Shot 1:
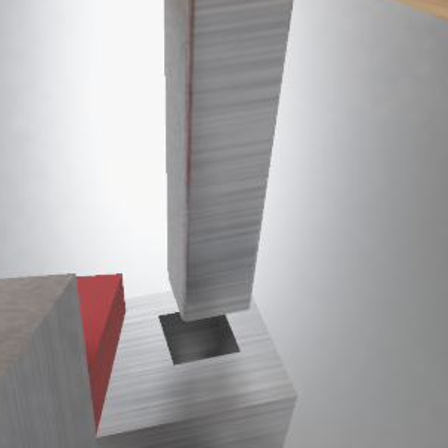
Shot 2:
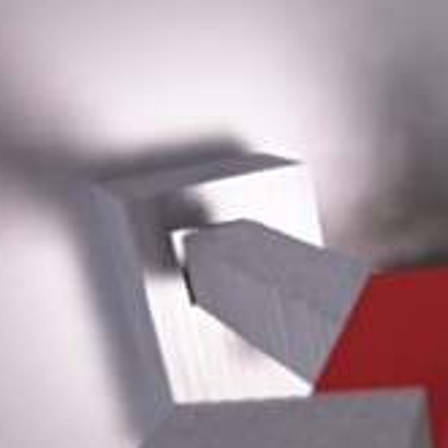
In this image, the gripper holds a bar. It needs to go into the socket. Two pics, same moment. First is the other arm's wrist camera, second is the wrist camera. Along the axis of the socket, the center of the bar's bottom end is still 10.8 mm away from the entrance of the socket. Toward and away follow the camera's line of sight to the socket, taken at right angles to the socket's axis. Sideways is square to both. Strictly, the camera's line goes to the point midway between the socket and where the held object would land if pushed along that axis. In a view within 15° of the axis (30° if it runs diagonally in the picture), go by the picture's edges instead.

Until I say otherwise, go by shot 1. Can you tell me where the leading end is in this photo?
[207, 291]

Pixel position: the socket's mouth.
[198, 333]

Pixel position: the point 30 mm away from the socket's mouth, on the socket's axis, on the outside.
[203, 226]

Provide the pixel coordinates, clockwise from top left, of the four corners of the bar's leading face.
[166, 274], [230, 262], [251, 309], [183, 322]

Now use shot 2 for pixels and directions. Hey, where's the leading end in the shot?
[227, 263]

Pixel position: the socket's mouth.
[219, 261]

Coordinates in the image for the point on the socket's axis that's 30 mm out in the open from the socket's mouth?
[280, 295]

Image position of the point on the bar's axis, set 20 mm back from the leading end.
[269, 286]

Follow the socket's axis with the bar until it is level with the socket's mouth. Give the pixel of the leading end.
[207, 252]

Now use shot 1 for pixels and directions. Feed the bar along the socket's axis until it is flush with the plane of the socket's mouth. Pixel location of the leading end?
[205, 325]

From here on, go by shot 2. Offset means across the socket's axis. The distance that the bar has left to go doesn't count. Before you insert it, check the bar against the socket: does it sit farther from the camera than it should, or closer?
Closer

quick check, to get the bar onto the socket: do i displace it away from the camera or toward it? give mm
away from the camera, 3.0 mm
